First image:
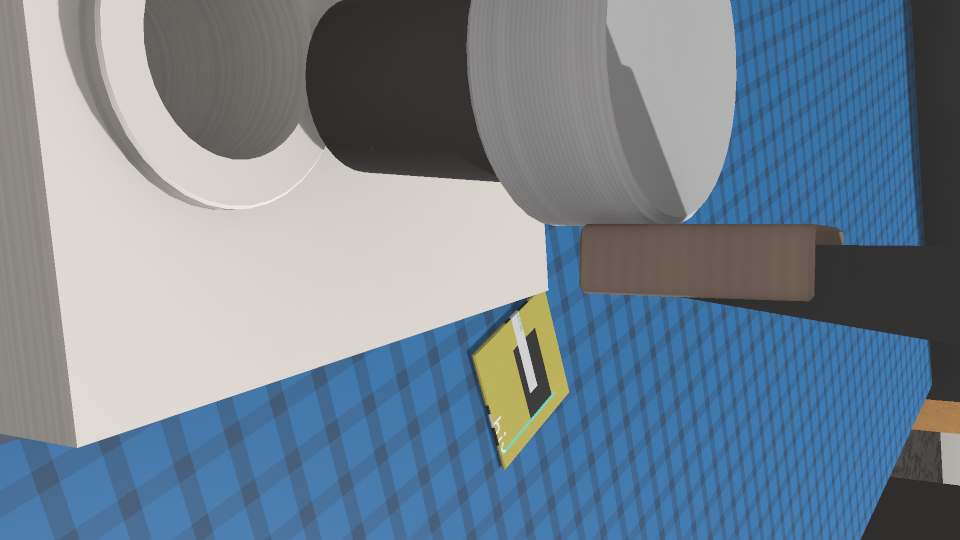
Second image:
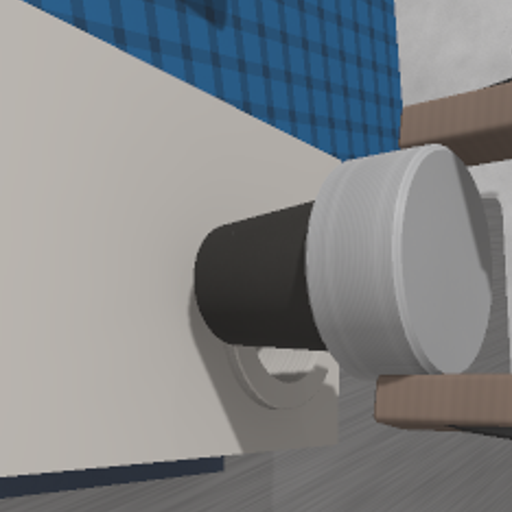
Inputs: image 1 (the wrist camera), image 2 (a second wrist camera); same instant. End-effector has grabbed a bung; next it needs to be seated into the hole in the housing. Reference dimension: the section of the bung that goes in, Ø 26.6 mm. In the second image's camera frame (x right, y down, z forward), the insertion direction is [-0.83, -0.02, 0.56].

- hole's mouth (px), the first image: (236, 45)
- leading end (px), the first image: (365, 85)
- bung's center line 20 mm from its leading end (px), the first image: (490, 74)
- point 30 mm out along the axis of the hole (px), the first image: (441, 18)
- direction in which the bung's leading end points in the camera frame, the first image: [-0.83, -0.03, 0.56]
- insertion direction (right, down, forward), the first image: [-0.83, -0.02, 0.56]
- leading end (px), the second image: (235, 285)
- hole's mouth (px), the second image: (289, 321)
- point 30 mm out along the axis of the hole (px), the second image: (413, 314)
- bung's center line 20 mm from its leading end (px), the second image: (321, 277)
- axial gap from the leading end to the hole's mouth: 2.0 mm
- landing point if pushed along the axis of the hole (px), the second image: (226, 286)
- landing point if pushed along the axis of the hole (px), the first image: (353, 87)
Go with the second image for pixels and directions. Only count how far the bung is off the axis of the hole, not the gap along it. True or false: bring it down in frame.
True
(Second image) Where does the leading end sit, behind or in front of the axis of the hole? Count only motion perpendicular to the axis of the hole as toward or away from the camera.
in front
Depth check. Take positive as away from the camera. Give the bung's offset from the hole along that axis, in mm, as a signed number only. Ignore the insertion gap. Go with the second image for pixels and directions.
-19.7
